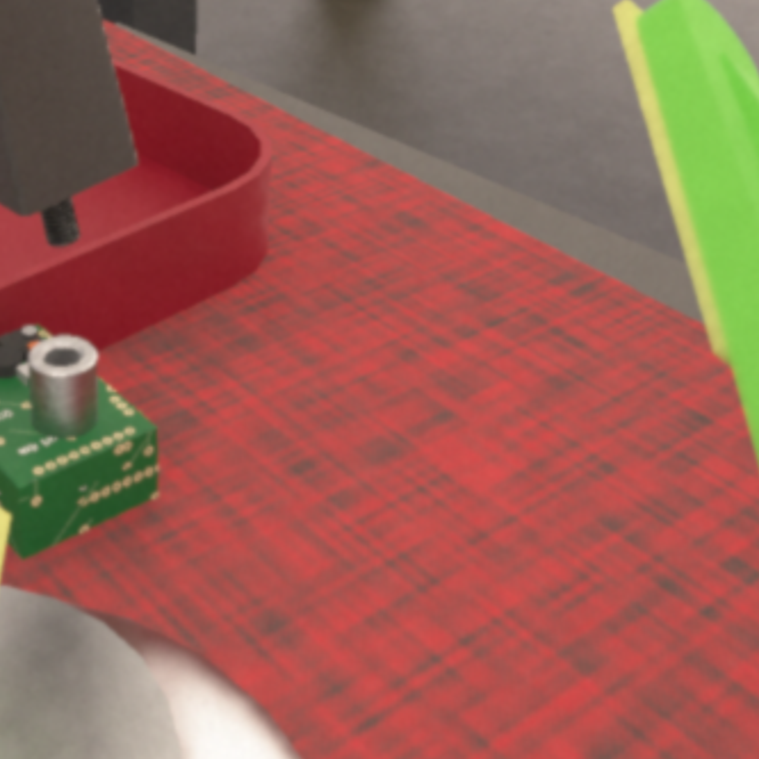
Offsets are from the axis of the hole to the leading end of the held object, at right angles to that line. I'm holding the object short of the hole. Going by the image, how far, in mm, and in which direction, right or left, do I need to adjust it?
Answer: 0.9 mm, left

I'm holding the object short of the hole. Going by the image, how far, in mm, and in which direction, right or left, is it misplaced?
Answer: 0.9 mm, right

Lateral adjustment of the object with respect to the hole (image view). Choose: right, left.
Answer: Left

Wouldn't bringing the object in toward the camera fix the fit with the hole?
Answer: No

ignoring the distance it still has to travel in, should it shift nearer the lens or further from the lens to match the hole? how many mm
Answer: further from the lens, 5.6 mm

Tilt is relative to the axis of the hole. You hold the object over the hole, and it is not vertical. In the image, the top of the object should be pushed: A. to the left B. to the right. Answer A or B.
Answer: B

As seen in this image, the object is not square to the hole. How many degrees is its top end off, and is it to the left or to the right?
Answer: 9.7 degrees, to the left

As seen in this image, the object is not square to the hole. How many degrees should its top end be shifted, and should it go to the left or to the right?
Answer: 9.7 degrees, to the right
